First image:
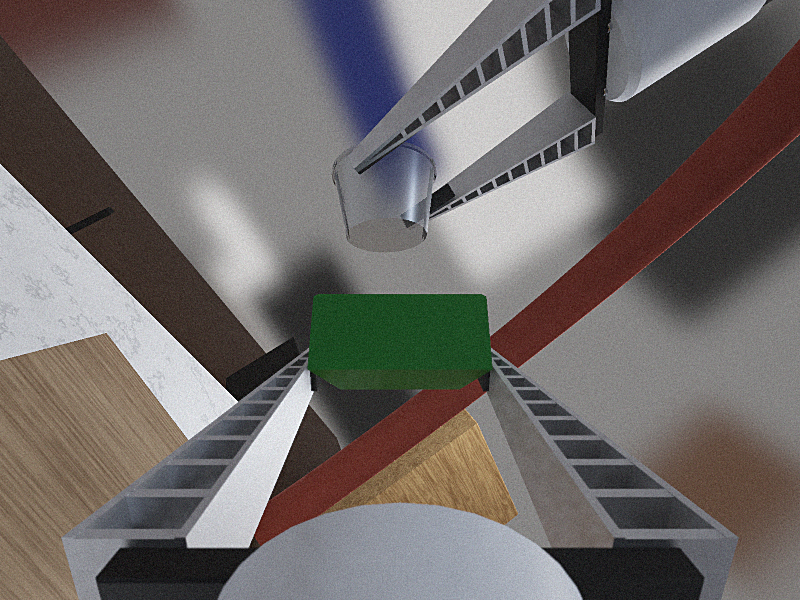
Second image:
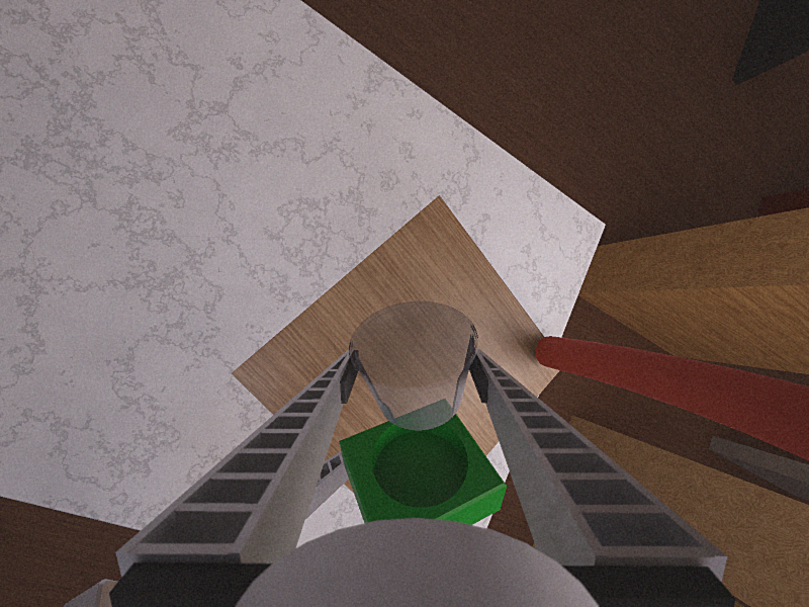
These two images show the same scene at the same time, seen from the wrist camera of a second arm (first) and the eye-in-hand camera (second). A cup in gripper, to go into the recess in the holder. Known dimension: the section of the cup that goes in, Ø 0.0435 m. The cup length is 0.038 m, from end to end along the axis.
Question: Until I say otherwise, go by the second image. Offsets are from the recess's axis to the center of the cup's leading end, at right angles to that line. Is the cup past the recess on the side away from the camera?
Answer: Yes
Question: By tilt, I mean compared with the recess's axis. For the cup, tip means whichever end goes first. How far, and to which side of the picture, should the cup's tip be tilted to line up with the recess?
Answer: 5° to the left
